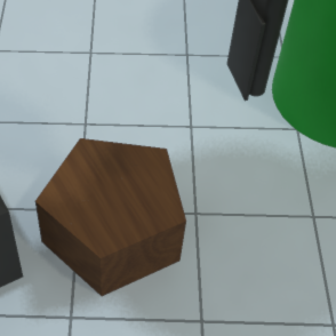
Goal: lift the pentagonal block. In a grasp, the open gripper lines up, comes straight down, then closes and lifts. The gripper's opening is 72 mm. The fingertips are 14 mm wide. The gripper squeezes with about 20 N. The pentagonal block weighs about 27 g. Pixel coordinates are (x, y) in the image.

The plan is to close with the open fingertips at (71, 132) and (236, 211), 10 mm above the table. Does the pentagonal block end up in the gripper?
No
